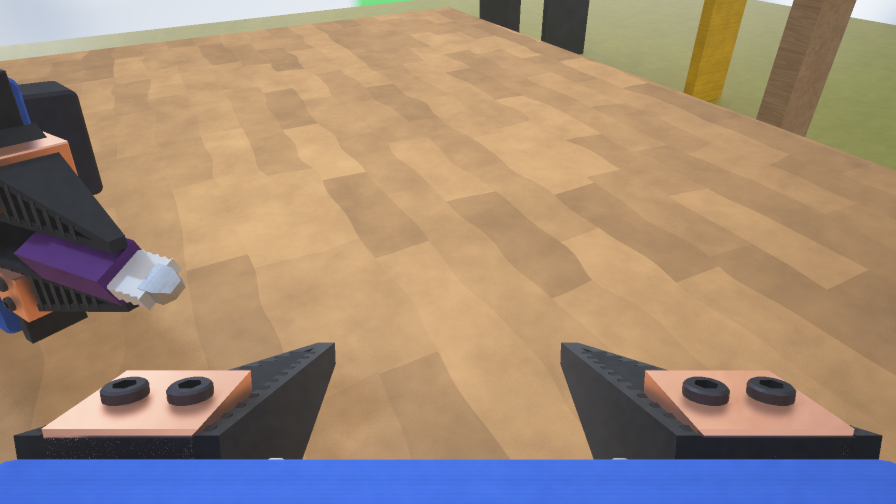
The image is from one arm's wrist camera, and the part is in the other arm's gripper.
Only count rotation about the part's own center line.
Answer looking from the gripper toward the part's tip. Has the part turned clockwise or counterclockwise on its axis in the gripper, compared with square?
Clockwise
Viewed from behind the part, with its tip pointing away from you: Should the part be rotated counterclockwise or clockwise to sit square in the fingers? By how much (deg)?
Counterclockwise, 24 deg
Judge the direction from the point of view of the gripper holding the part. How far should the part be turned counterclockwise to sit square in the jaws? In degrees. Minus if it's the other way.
+24
